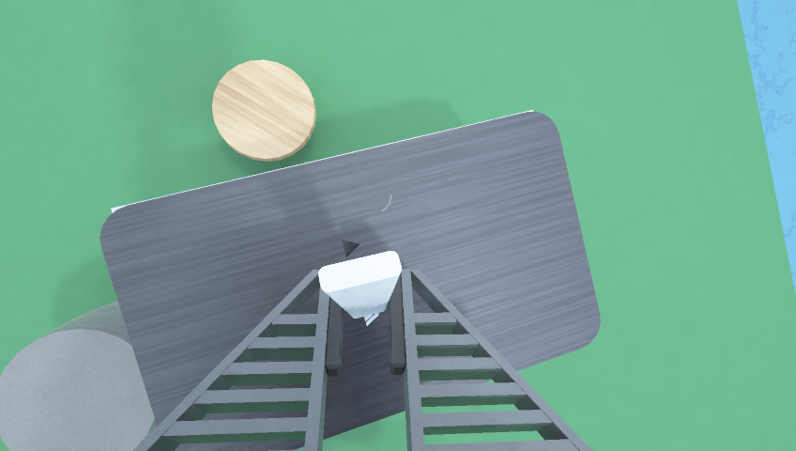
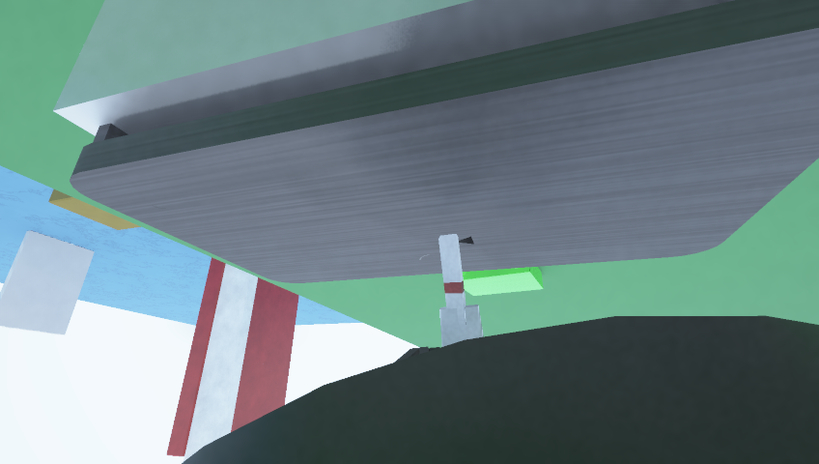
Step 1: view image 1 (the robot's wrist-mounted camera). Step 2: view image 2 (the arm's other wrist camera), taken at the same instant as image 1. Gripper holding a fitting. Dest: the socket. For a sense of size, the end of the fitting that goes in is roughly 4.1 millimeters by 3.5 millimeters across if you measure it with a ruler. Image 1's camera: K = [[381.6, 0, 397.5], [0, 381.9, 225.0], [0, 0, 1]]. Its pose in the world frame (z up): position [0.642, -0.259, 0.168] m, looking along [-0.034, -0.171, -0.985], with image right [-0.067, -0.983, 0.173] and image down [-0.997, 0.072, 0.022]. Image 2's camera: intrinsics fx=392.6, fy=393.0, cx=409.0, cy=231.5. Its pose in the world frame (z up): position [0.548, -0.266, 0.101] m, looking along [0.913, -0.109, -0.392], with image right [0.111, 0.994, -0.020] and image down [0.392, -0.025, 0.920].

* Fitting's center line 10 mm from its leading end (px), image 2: [456, 287]
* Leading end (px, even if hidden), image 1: [369, 317]
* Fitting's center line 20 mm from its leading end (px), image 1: [367, 305]
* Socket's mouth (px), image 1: [349, 246]
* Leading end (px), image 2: [450, 234]
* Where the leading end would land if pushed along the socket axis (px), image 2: [449, 207]
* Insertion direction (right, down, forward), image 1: [-0.17, -0.02, 0.98]
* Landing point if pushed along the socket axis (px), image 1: [367, 311]
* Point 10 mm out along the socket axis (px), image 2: [468, 282]
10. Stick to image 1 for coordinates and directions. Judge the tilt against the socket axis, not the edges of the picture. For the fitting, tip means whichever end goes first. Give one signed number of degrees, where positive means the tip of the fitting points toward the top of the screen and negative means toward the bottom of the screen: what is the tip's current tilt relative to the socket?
-22
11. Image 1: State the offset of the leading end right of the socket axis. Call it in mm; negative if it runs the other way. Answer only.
4.8
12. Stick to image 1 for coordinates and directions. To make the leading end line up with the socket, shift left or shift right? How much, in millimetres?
4.8 mm left
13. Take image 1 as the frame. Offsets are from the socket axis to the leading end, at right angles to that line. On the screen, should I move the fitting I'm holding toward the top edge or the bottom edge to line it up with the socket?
top
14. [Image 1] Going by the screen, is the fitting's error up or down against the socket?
The error is down on the screen.
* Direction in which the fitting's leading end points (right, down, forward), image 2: [-0.11, -0.99, 0.03]
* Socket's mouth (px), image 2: [466, 240]
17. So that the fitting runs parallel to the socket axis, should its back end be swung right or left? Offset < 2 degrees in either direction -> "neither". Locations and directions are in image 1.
Right
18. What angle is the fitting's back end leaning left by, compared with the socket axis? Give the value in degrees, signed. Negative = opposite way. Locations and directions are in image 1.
7
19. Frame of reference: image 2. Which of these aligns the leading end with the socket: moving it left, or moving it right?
Right
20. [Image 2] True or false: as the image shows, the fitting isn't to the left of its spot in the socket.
False
